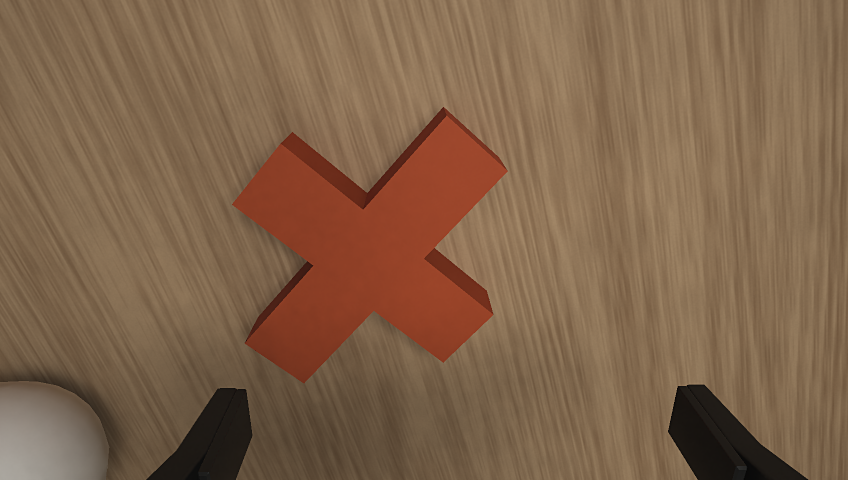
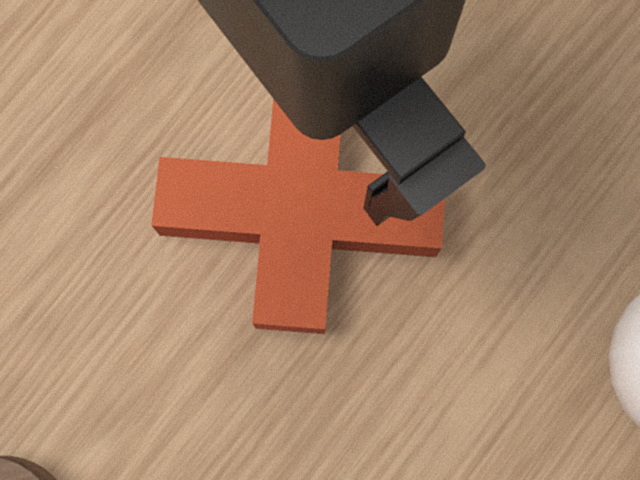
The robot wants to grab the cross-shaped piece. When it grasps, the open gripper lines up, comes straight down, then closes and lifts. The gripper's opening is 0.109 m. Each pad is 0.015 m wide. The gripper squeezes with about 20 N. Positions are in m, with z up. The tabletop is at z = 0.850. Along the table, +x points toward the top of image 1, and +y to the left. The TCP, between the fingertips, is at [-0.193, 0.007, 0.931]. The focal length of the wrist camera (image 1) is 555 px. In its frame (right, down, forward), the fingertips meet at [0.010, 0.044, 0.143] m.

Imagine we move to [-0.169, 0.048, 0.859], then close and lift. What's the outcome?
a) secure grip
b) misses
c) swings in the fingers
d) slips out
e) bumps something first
a
